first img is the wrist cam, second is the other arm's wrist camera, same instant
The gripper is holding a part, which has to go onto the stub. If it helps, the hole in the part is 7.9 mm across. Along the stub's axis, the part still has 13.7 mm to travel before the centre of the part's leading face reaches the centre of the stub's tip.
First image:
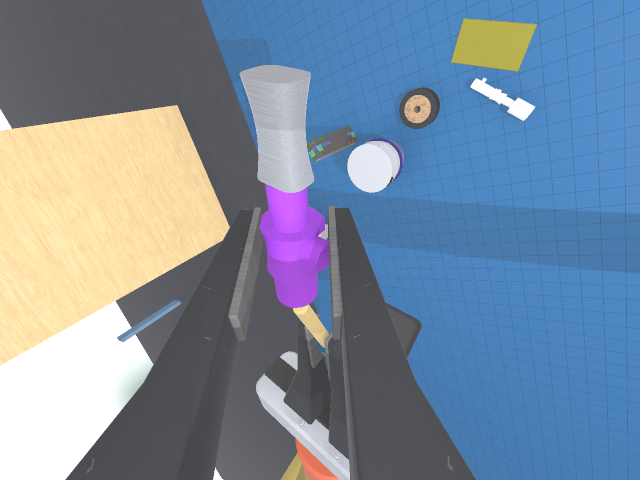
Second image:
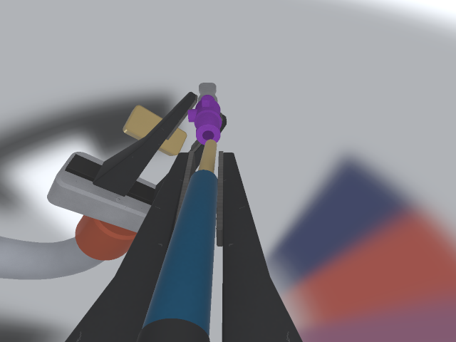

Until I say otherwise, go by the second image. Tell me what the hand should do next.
Swing the part's rear end 8 degrees right and 16 degrees away from the camera, pivoting on its leading end. Move the part 0.30 cm right and 0.13 cm away from the camera. Then push it straight on.
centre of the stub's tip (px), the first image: (299, 305)
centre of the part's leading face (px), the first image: (297, 291)
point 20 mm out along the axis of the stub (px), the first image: (284, 284)
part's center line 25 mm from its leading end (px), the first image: (292, 246)
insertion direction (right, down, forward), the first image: [0.26, 0.57, 0.78]
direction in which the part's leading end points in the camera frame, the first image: [0.03, 0.74, 0.67]
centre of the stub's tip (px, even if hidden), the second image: (211, 144)
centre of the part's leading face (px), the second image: (208, 135)
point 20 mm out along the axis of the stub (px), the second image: (212, 135)
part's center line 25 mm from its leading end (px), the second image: (208, 117)
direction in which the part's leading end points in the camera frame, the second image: [0.06, 0.66, -0.75]
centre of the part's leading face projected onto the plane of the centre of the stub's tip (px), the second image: (206, 141)
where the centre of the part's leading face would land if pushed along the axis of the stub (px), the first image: (306, 304)
